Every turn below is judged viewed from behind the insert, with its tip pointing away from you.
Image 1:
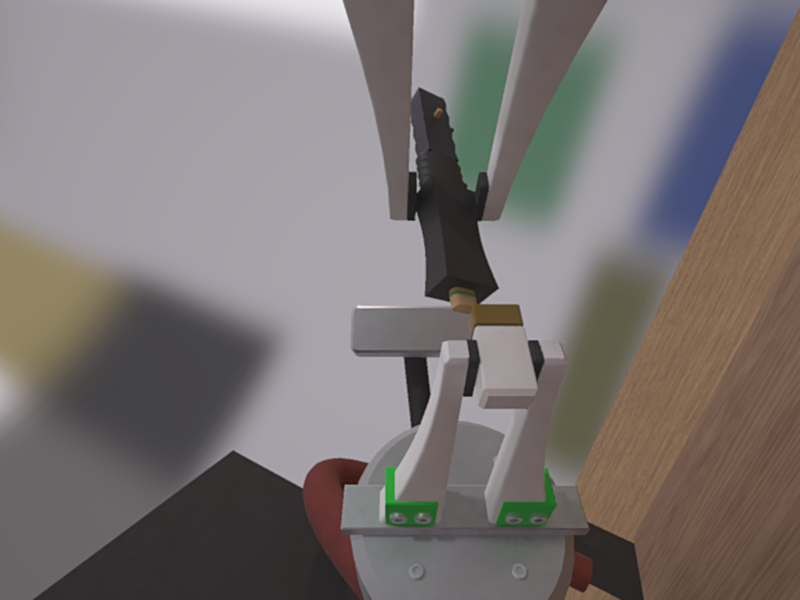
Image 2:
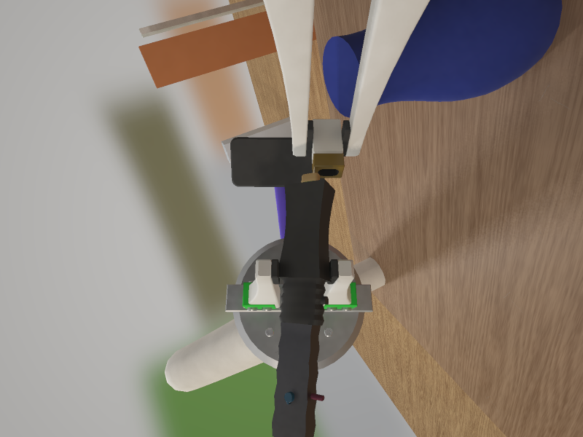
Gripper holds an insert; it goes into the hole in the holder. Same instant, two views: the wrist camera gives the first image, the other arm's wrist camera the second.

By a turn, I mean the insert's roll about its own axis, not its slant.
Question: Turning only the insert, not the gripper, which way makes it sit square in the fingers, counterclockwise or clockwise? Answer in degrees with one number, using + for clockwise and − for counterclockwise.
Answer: 28
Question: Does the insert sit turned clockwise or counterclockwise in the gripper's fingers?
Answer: Counterclockwise
